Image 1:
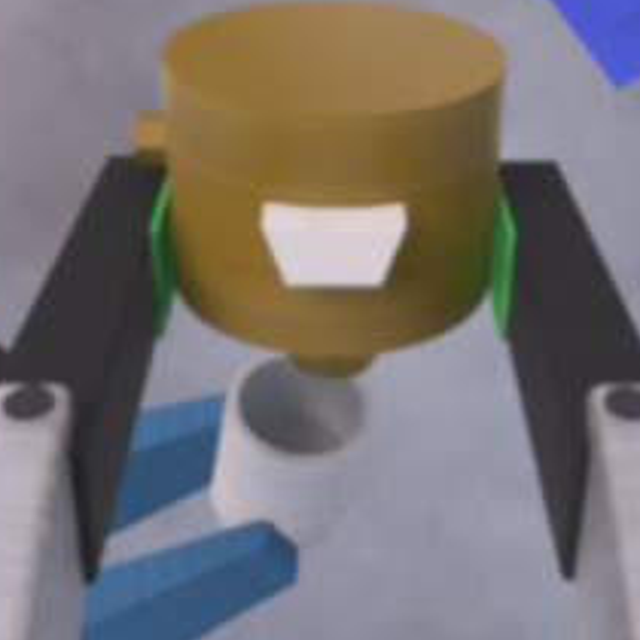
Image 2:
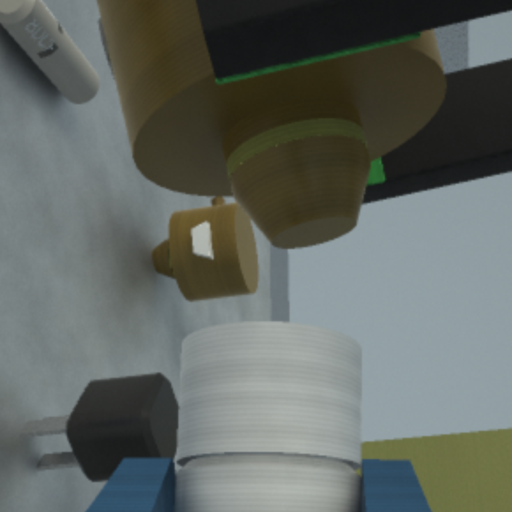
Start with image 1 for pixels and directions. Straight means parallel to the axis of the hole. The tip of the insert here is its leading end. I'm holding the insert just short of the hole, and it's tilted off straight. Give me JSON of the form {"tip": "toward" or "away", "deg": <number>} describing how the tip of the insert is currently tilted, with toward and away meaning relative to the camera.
{"tip": "toward", "deg": 13}
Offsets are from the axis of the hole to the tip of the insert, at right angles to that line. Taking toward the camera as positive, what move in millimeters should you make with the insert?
-4.6 mm
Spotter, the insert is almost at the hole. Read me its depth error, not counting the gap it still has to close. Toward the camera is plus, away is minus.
+4.6 mm
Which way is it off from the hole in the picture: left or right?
Right
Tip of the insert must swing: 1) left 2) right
1
